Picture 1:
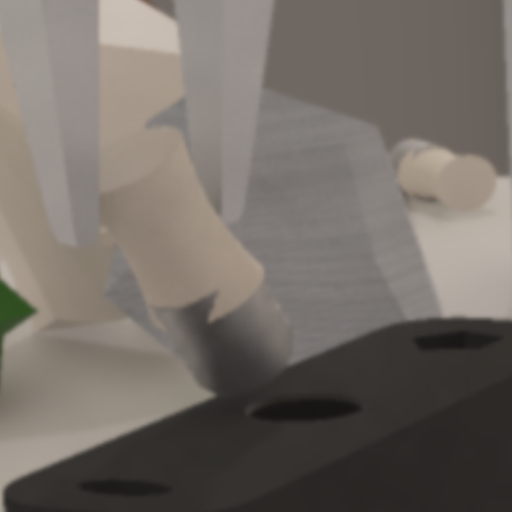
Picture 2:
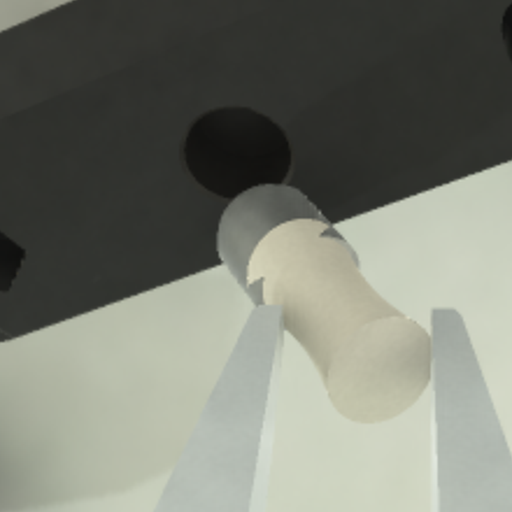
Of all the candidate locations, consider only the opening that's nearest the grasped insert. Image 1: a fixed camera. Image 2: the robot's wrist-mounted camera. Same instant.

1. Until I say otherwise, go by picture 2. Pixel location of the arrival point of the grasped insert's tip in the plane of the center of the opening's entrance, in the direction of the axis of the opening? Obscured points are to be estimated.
[262, 203]
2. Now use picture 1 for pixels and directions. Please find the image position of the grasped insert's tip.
[252, 367]
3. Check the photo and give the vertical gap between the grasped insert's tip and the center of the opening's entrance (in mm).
4.3 mm
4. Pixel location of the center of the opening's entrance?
[305, 407]
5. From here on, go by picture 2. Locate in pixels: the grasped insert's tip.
[259, 222]
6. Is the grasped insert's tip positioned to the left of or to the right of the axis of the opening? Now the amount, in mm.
right, 4.2 mm
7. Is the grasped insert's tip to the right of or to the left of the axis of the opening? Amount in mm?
right, 4.2 mm
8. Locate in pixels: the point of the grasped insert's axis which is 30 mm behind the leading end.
[376, 364]
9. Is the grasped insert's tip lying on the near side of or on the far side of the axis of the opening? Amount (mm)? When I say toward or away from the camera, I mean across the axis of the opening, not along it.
far side, 6.0 mm
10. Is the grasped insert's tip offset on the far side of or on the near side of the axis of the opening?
far side
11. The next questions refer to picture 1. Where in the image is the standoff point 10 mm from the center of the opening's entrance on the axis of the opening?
[302, 325]
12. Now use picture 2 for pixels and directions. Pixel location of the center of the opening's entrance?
[237, 157]
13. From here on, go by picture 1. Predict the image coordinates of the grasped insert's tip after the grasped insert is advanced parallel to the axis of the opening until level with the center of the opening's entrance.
[254, 402]
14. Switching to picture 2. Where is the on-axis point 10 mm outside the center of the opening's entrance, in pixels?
[227, 201]
